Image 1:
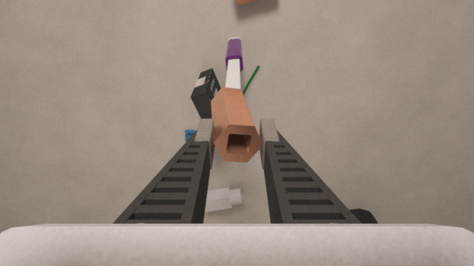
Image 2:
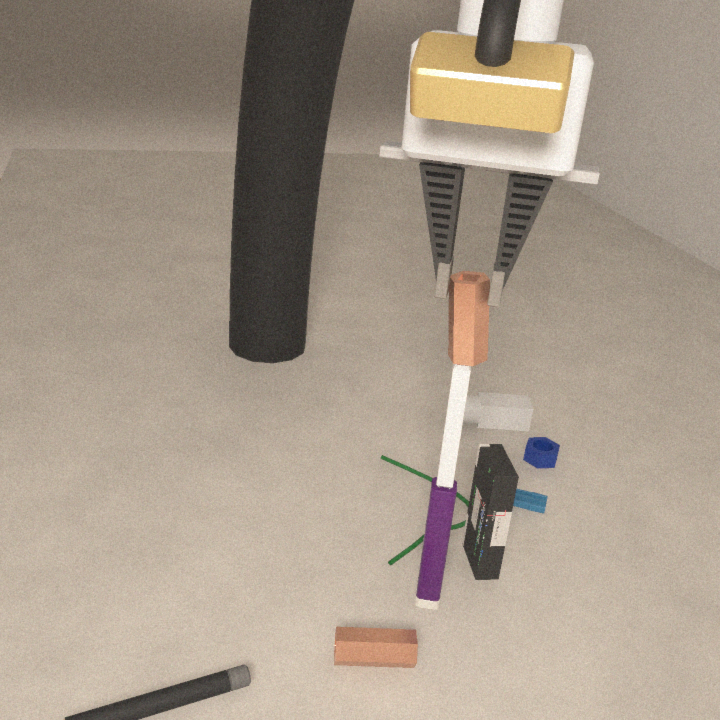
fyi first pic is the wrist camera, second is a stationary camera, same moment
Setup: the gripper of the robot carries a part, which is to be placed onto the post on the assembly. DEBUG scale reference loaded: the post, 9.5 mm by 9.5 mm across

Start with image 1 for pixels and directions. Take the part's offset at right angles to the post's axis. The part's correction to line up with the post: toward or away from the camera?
Toward
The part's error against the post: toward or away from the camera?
Away
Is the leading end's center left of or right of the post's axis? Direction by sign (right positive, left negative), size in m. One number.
-0.002
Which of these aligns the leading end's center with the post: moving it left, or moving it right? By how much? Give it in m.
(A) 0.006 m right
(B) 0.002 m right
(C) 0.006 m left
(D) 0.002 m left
B
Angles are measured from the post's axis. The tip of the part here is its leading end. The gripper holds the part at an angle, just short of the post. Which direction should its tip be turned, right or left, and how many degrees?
Right, 7 degrees
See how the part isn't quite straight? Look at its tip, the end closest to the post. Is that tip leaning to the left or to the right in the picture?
Left
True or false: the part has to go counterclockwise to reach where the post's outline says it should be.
True.
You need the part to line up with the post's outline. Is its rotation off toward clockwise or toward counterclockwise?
It's off toward clockwise.
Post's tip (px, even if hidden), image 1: (233, 99)
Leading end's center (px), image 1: (229, 102)
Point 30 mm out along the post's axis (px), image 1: (232, 123)
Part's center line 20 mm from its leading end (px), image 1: (232, 117)
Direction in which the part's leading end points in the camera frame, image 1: [-0.12, -0.49, 0.86]
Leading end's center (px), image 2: (467, 358)
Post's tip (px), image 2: (462, 363)
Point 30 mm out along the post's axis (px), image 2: (470, 311)
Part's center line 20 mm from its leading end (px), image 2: (468, 323)
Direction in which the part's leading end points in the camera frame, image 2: [0.04, 0.90, 0.43]
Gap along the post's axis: 0.003 m
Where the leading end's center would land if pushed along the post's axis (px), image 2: (466, 363)
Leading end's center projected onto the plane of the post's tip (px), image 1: (229, 100)
